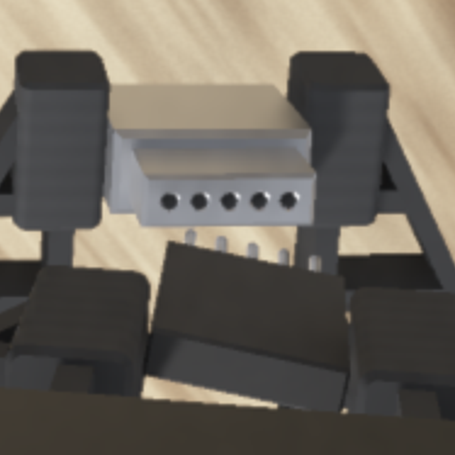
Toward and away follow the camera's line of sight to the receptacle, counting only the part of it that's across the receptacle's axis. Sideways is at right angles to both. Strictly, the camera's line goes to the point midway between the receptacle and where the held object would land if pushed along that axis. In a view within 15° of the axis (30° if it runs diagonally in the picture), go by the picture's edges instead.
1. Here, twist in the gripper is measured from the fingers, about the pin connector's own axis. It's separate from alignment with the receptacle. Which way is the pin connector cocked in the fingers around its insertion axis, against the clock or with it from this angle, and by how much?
With the clock, 8°
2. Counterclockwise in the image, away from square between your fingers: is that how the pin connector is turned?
No
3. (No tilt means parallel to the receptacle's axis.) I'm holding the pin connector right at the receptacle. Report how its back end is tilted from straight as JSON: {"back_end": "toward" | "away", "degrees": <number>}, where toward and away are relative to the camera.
{"back_end": "toward", "degrees": 7}
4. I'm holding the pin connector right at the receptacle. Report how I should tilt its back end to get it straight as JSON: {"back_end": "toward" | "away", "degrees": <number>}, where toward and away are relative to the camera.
{"back_end": "away", "degrees": 7}
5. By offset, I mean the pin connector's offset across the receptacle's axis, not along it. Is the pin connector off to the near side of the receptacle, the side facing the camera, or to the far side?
far
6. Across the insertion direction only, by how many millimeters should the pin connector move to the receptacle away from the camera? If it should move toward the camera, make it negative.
-2 mm
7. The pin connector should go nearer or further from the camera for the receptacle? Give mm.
Nearer, 2 mm.
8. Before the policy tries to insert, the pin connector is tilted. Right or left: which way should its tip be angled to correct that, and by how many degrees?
Left, 11 degrees
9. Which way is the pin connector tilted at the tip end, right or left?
Right
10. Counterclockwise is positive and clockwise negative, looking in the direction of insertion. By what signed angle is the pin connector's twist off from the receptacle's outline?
-8°
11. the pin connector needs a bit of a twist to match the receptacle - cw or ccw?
ccw
